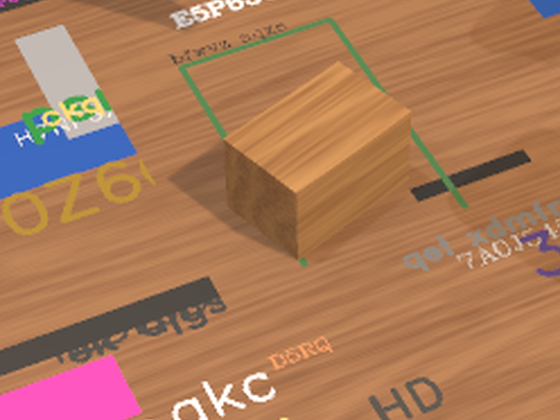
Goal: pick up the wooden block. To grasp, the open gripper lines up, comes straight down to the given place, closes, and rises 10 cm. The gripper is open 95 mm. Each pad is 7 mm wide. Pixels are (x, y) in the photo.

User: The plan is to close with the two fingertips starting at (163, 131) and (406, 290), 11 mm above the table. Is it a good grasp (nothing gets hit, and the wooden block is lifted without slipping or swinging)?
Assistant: Yes
